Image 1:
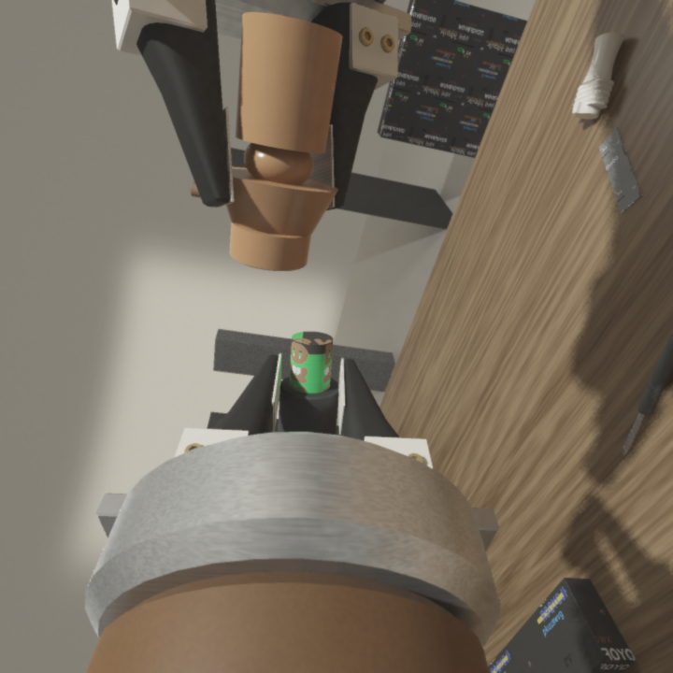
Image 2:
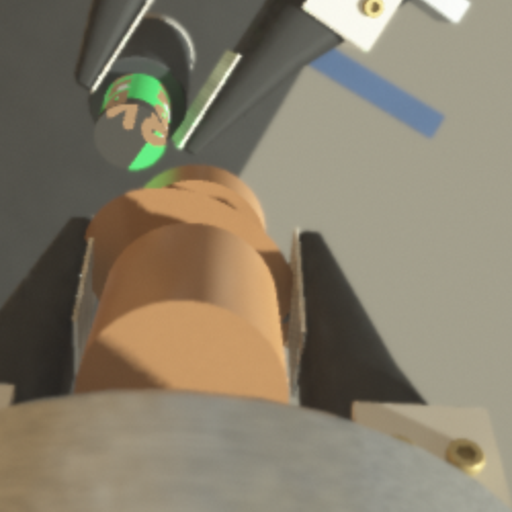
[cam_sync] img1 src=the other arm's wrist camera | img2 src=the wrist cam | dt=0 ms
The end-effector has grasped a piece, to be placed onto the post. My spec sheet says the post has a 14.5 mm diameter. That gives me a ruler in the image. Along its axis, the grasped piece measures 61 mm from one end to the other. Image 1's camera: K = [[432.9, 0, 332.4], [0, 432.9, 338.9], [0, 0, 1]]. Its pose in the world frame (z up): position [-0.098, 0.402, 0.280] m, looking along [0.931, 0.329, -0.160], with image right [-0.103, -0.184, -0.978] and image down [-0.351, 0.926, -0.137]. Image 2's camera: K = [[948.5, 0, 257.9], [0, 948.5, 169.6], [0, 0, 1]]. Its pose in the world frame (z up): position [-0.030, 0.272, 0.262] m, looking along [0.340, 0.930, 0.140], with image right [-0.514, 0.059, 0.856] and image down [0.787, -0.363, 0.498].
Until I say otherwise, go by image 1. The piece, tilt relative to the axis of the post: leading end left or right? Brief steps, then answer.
Leading end at [269, 257]
50 mm back along its center line: [288, 78]
If it were straight, that would be at [272, 79]
The difference has a component of 16.3 px right
At about 3.68 px/mm, that's 16.3 / 3.68 = 4.4 mm
Its rear end leans asin(4.4 / 50) = 5° that way, so its leading end points left
Answer: Left
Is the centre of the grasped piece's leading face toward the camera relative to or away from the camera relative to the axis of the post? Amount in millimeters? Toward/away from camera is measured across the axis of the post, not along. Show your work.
Image 1: leading end at [269, 257], post at [312, 337]
Image 2: leading end at [196, 229], post at [130, 137]
Let g be the gap along the axis, d the offset away from image 1's camera, and s the offset to the right in image 1
s ≈ -15.5 mm
In image 1 it looks 24.7 mm out along the axis: 0.95 g + 0.32 d + 0.02 s = 24.7
In image 2 it looks 13.5 mm out along the axis: 0.41 g + 0.87 d - 0.27 s = 13.5
Solving: g = 27.0 mm, d = -2.0 mm
Answer: 2.0 mm toward
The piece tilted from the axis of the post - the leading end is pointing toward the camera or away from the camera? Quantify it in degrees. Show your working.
If it were straight, the piece would be seen about 81° from end-on
It's seen about 72° from end-on
Its rear end leans 81 - 72 = 9° toward the camera, so its leading end points away from the camera
Answer: 9° away
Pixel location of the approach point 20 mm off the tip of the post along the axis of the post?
[315, 281]
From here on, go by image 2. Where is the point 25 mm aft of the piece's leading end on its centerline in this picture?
[192, 282]
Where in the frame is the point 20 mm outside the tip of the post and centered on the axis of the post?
[119, 180]
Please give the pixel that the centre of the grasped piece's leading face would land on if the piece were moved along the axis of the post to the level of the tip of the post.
[200, 165]
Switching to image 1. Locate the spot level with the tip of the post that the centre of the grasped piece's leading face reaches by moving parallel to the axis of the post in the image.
[267, 337]
